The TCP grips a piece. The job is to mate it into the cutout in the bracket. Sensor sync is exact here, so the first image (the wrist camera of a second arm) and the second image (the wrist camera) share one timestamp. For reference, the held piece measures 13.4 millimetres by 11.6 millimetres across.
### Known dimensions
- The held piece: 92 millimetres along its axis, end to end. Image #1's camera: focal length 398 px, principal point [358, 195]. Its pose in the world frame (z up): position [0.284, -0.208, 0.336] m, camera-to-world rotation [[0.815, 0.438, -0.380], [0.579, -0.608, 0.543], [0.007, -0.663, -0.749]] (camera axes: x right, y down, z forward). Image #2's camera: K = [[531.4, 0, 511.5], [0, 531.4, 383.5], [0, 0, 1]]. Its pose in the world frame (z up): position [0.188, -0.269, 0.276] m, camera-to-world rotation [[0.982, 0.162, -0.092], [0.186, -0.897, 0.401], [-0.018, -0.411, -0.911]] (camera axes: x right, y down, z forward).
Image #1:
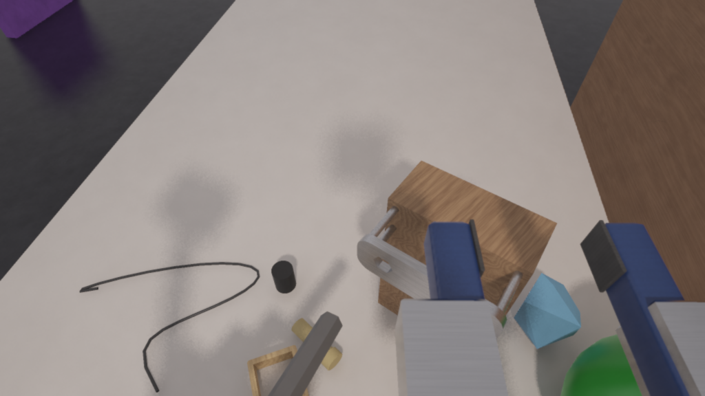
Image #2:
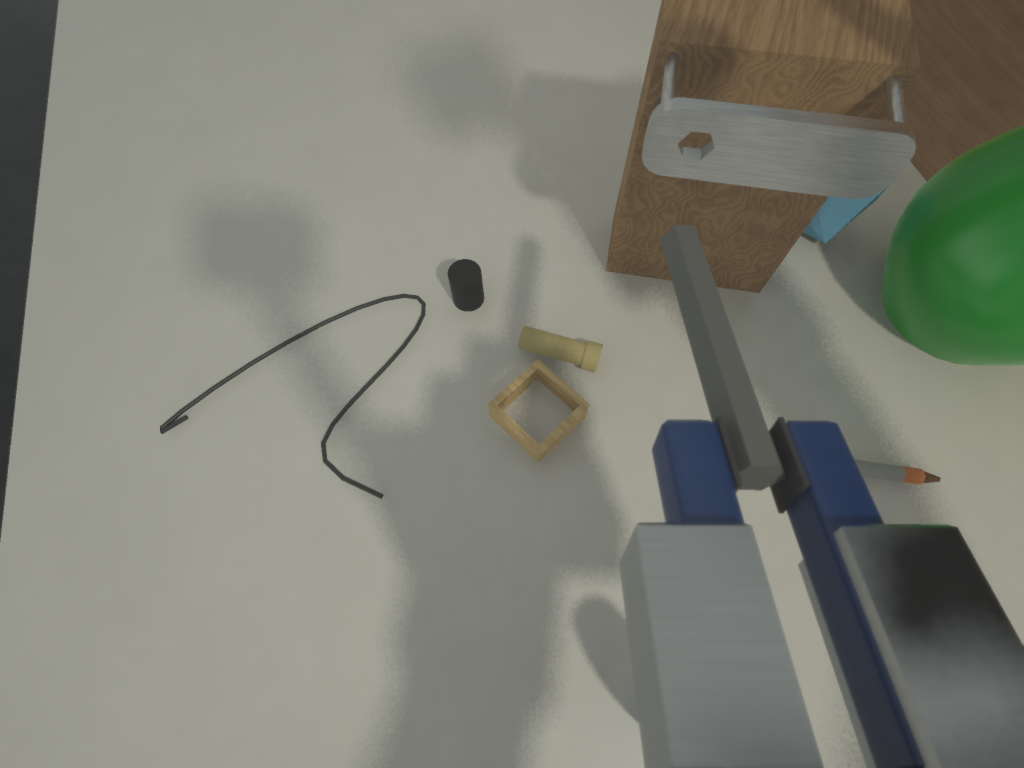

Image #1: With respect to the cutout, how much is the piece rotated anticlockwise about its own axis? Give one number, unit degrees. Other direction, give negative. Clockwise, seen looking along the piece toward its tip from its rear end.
0

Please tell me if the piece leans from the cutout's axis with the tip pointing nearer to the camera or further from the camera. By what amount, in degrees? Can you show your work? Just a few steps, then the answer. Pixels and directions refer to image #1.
If it were straight, the piece would be seen about 73° from end-on
It's seen about 55° from end-on
Its rear end leans 73 - 55 = 18° nearer to the camera, so its tip points further from the camera
=> 18° further

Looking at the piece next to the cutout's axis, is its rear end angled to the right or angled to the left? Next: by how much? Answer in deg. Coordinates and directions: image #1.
6° right

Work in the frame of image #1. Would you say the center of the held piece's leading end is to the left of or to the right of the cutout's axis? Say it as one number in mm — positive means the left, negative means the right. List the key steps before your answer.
Tip at [331, 320], cutout at [382, 264]
Gap along the axis ≈ 45.3 mm
Pushed straight in, it lands at [377, 262]
Its miss has a component of 5.6 px to the left
Scale that way ≈ 1.68 px/mm
Offset = 5.6 / 1.68 = 3.3 mm
=> +3.3
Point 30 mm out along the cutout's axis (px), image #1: [353, 302]
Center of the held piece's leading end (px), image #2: [679, 239]
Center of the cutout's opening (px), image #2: [696, 146]
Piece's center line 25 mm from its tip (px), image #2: [695, 287]
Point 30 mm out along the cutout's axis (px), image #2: [692, 206]
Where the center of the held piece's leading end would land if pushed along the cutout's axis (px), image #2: [686, 145]
